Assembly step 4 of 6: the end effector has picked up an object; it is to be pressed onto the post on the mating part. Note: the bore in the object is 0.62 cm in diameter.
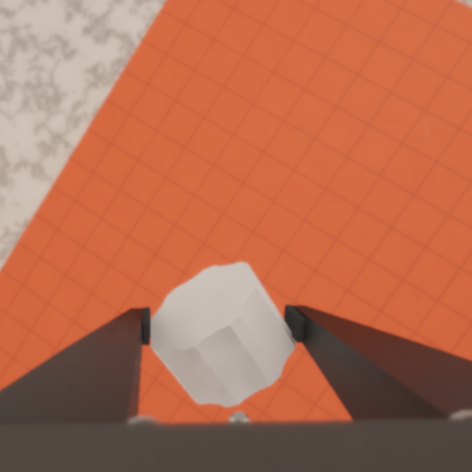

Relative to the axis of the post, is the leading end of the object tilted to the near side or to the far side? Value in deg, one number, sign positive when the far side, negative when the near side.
4

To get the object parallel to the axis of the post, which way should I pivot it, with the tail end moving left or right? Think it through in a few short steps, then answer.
Leading end at x=240, y=361
20 mm back along its center line: x=200, y=306
If it were straight, that would be at x=240, y=294
The difference has a component of 40.0 px left
At about 4.12 px/mm, that's 40.0 / 4.12 = 9.7 mm
Its tail end leans asin(9.7 / 20) = 29° that way, so its leading end points right
Answer: right

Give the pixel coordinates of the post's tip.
x=239, y=415

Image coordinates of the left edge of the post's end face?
x=232, y=415

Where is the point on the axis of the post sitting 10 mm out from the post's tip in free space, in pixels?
x=239, y=388

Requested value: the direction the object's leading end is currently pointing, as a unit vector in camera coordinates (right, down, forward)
[0.55, 0.70, 0.45]

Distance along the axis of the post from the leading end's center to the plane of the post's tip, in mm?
19.0 mm

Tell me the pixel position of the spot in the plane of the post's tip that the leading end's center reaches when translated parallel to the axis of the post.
x=239, y=415
